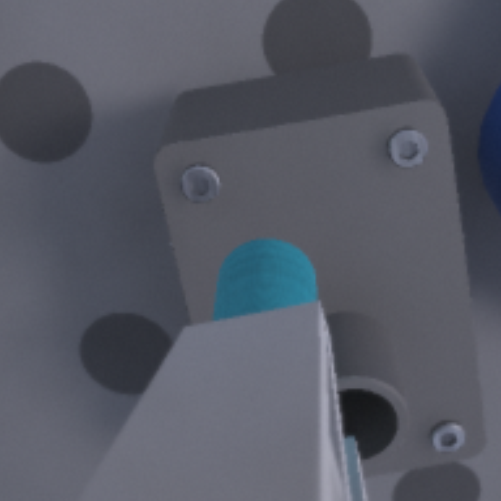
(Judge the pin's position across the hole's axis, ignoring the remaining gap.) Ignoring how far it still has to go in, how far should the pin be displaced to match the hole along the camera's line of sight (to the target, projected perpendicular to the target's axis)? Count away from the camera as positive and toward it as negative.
+21 mm
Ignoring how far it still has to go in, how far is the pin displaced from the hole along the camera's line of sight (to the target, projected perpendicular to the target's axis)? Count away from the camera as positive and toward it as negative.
-21 mm
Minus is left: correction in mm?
9 mm
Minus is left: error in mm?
-9 mm
